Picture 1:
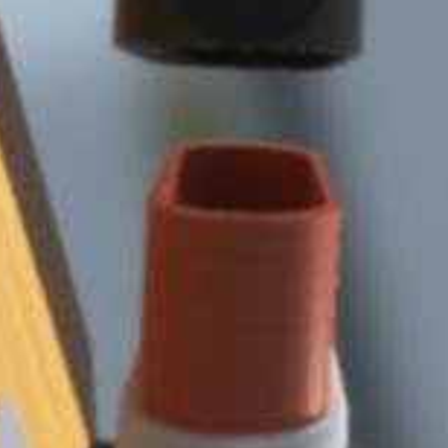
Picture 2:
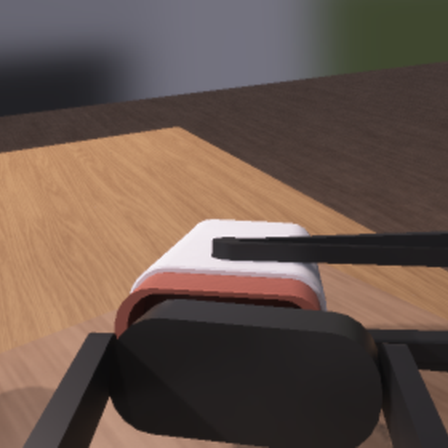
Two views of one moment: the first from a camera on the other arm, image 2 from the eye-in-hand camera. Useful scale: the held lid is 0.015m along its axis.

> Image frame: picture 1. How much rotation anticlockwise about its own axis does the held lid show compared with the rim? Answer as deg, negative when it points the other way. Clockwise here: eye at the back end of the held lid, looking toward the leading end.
0.0
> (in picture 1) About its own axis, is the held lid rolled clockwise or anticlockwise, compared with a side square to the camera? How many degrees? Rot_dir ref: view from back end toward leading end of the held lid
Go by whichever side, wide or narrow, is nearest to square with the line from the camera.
Clockwise, 0.6°
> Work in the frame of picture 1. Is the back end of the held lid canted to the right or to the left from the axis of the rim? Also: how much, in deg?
Left, 0.6°
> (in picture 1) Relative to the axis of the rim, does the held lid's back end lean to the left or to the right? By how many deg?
Left, 0.6°
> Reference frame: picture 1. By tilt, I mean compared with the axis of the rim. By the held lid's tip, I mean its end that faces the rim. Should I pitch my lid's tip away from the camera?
Yes.
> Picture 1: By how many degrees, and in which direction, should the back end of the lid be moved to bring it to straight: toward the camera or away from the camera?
6.0°, toward the camera
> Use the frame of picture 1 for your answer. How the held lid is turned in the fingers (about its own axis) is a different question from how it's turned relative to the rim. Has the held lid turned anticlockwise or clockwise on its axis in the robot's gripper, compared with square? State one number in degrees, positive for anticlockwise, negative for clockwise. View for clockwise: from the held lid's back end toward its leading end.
0.0
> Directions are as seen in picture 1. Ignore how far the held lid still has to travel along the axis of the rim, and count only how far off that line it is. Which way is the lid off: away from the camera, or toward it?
toward
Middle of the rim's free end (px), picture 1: (244, 173)
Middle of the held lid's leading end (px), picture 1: (239, 60)
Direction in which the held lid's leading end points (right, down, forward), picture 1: [-0.04, 0.99, -0.11]
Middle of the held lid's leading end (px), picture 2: (253, 357)
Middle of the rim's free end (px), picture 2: (219, 331)
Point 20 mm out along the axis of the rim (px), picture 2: (208, 360)
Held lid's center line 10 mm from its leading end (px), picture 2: (245, 374)
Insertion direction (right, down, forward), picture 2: [0.02, 0.11, 0.99]
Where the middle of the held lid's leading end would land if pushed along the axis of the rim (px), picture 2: (256, 338)
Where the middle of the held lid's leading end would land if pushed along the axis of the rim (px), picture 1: (232, 187)
